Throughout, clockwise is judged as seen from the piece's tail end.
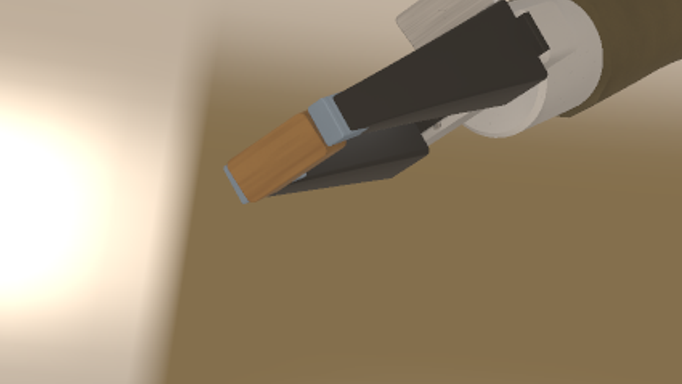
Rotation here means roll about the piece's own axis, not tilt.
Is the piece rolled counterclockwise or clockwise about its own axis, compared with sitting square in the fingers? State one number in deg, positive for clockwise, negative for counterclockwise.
0.8
